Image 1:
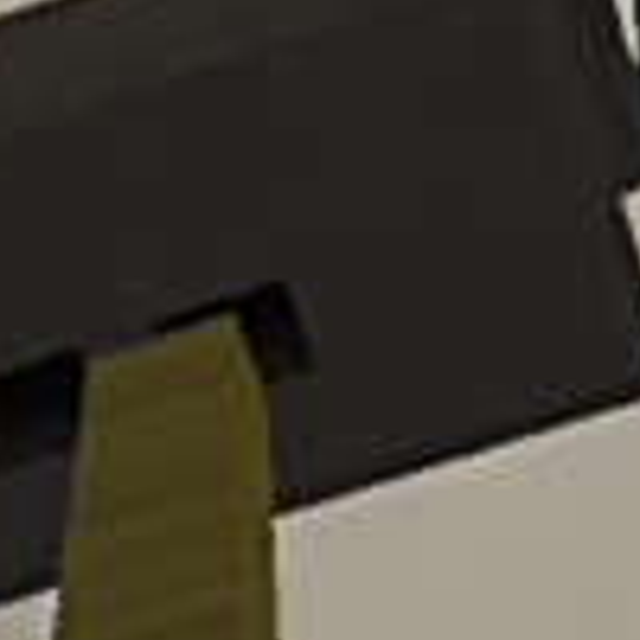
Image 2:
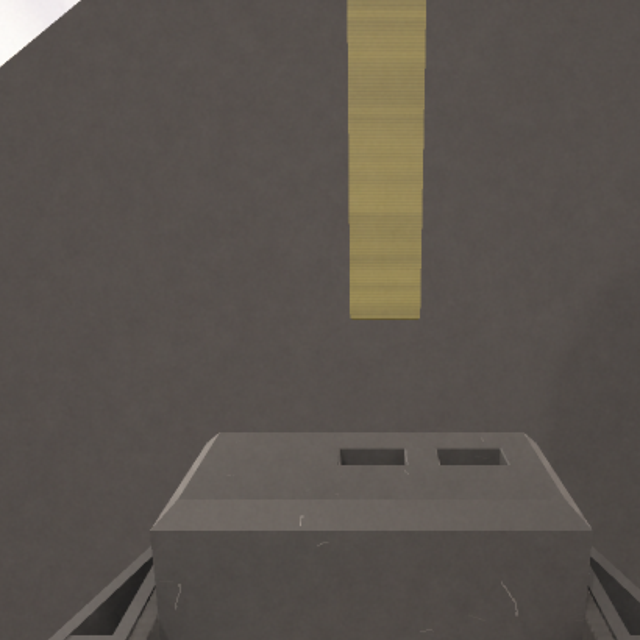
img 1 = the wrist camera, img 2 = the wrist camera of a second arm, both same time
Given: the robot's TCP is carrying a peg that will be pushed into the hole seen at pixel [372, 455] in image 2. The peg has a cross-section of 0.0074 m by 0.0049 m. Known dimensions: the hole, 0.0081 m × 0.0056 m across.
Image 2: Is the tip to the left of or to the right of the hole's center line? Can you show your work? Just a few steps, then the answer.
Tip at (384, 316), hole at (372, 455)
Gap along the axis ≈ 18.2 mm
Pushed straight in, it lands at (383, 470)
Its miss has a component of 11.0 px right
Scale that way ≈ 8.32 px/mm
Offset = 11.0 / 8.32 = 1.3 mm
So: right
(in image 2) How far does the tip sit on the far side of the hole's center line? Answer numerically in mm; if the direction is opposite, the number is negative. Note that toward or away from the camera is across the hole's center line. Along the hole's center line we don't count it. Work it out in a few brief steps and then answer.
Image 2: tip at (384, 316), hole at (372, 455)
Image 1: tip at (178, 380), hole at (231, 348)
Let g be the gap along the axis, d the offset away from image 2's camera, and s the offset to the right in image 2
s ≈ 1.3 mm
In image 2 it looks 15.2 mm out along the axis: 0.93 g + 0.36 d = 15.2
In image 1 it looks 1.5 mm out along the axis: 0.3 g + 0.91 d + 0.28 s = 1.5
Solving: g = 18.2 mm, d = -4.7 mm
So: -4.7
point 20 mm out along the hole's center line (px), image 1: (234, 470)
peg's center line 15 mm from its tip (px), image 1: (174, 485)
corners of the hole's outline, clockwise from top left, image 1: (146, 325), (284, 279), (317, 371), (179, 415)
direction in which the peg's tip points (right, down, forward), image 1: [0.03, -0.25, 0.97]
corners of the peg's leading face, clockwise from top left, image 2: (350, 312), (416, 312), (420, 320), (350, 320)
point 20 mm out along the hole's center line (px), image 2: (372, 293)
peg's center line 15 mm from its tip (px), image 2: (385, 173)
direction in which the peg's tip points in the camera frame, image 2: [0.00, 0.96, 0.28]
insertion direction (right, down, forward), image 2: [0.00, 0.96, 0.28]
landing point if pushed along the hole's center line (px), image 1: (182, 279)
